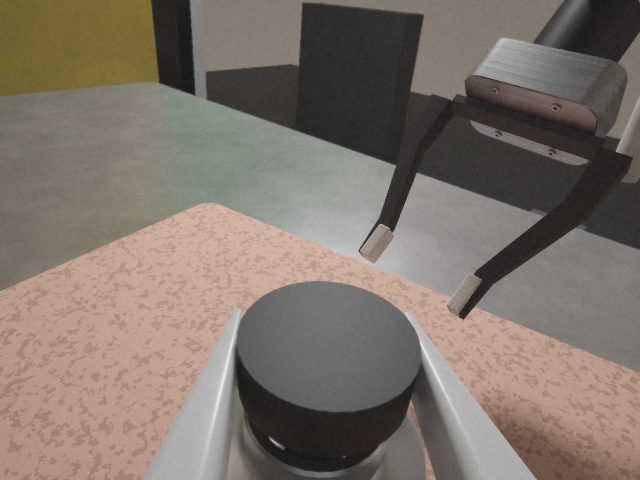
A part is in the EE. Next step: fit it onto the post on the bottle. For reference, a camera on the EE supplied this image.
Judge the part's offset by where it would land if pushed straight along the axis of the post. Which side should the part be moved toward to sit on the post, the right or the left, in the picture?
left
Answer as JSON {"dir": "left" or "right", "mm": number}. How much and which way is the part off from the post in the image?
{"dir": "right", "mm": 1}
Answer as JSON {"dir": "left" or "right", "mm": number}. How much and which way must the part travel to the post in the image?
{"dir": "left", "mm": 1}
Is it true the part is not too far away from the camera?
Yes
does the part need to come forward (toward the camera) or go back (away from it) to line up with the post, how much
back, 2 mm
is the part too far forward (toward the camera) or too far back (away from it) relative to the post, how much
too far forward, 2 mm
